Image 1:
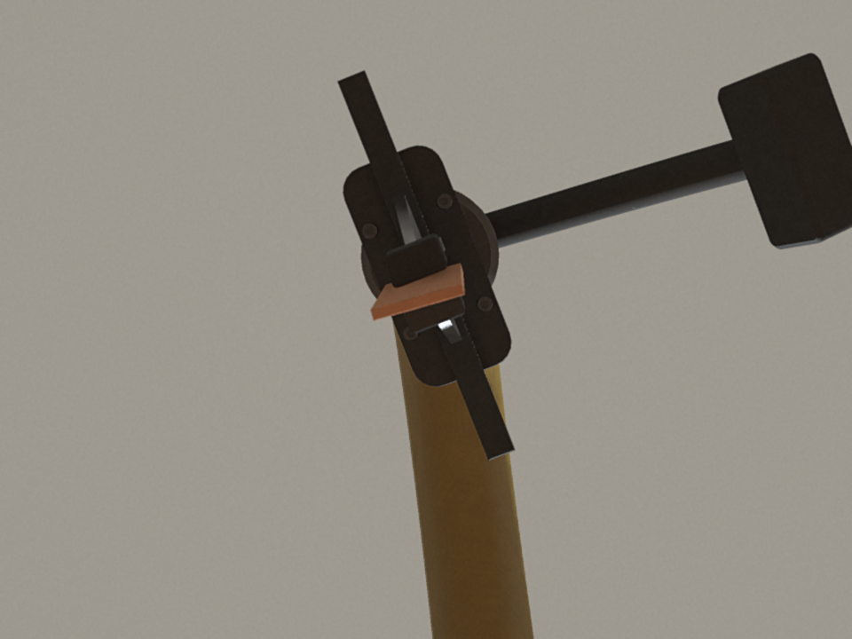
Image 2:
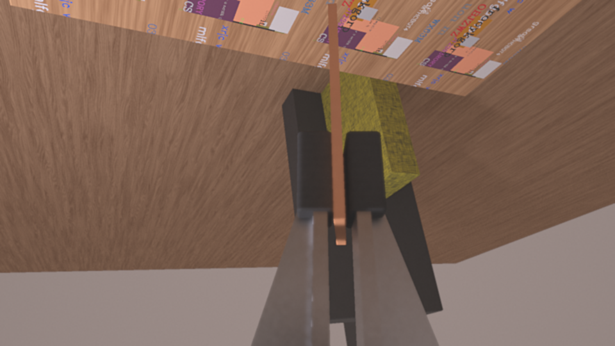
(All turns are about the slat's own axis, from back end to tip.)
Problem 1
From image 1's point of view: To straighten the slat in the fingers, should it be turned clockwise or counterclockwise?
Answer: counterclockwise
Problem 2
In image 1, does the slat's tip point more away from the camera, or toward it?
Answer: toward
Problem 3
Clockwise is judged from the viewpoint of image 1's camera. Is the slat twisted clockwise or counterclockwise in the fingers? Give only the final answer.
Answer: clockwise
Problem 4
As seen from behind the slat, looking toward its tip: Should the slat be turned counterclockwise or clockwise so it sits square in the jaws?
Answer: clockwise
